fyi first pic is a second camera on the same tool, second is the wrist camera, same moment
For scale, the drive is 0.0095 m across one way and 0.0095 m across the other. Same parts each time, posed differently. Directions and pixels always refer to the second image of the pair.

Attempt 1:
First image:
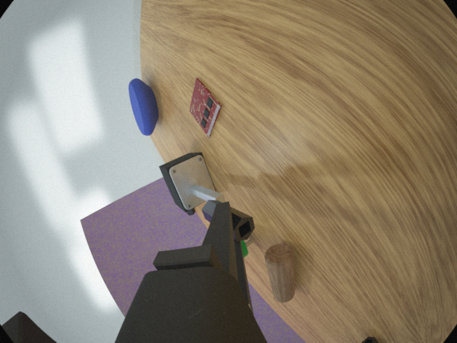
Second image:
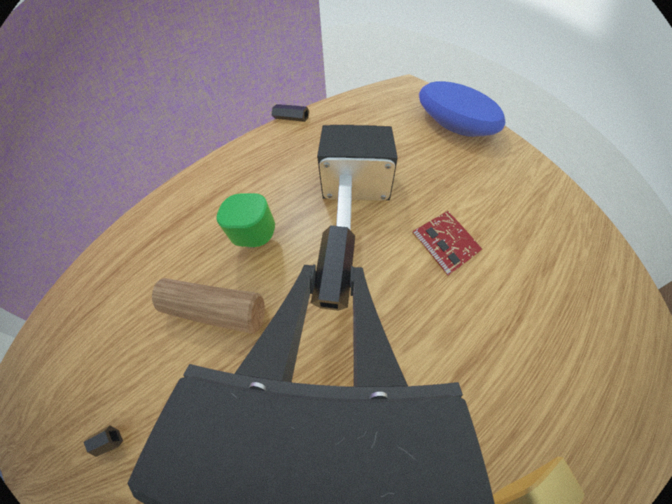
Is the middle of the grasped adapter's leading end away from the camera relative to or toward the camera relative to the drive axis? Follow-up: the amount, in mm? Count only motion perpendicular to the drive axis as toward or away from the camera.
Toward, 12.4 mm
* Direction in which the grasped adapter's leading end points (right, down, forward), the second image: [0.12, -0.88, 0.47]

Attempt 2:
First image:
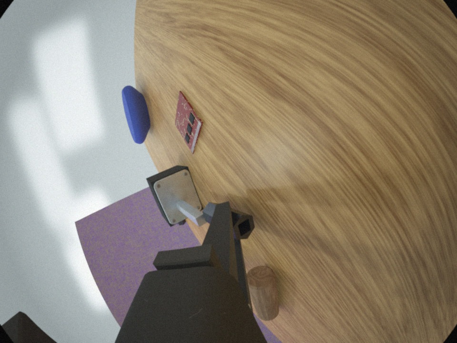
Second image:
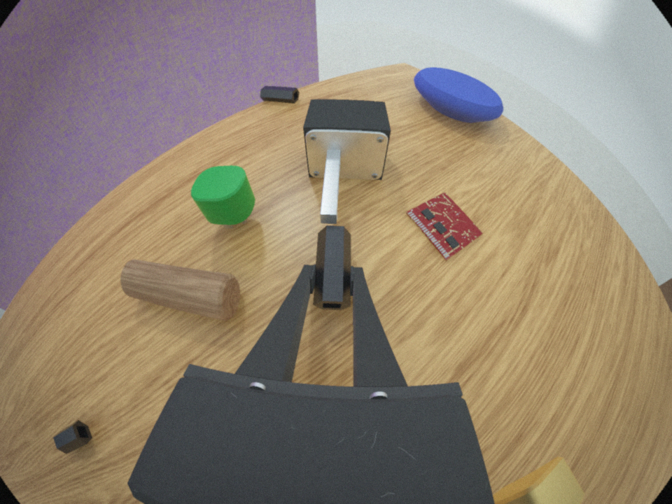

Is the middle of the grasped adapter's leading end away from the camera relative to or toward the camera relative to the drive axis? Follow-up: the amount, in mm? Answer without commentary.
Away, 11.0 mm
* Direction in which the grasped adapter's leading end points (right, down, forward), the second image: [0.03, -0.89, 0.46]

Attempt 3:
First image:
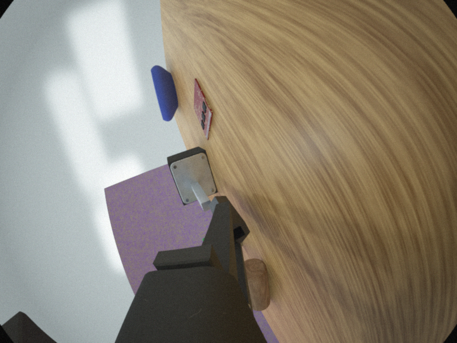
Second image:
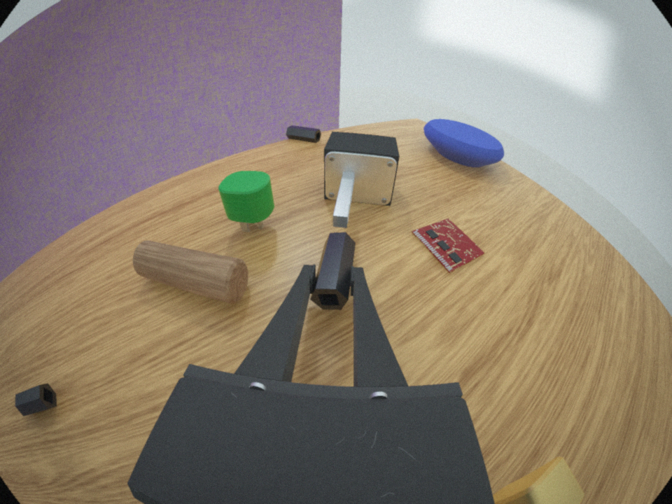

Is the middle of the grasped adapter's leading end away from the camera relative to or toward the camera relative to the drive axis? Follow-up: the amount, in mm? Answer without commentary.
Away, 10.0 mm
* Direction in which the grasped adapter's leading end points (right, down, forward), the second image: [0.14, -0.67, 0.73]

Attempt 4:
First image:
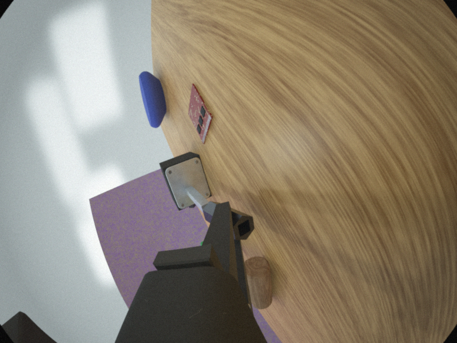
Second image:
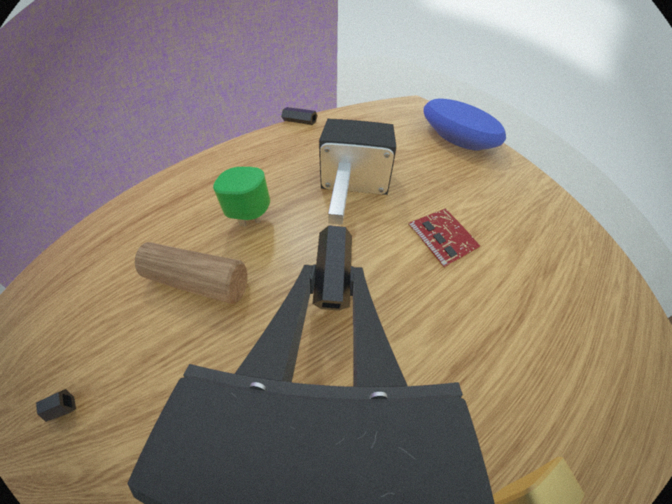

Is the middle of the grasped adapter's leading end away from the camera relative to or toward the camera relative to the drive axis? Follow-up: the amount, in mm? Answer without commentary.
Away, 0.9 mm
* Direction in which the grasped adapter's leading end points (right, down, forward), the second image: [0.05, -0.88, 0.48]

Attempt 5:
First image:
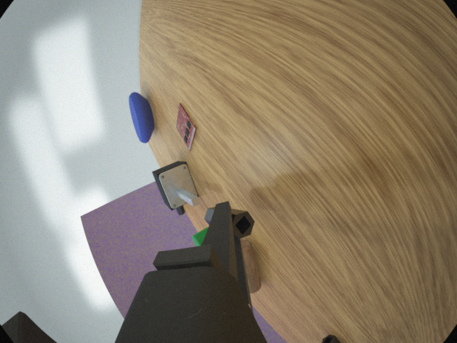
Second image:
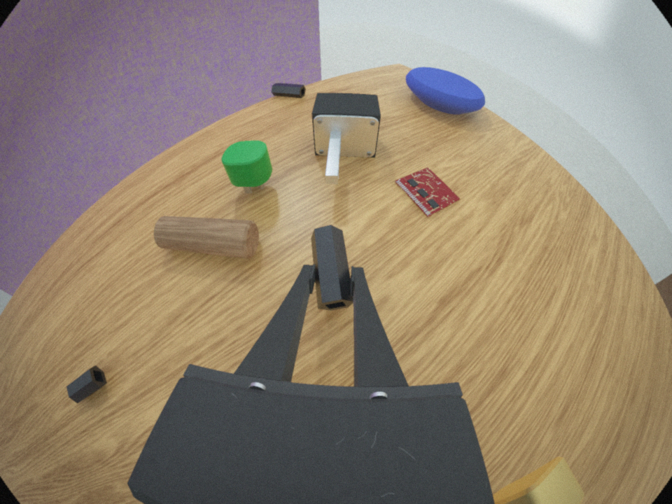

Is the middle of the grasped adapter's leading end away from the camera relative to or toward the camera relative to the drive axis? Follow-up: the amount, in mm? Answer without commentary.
Toward, 4.8 mm
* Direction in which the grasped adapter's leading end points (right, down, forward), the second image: [-0.13, -0.87, 0.47]
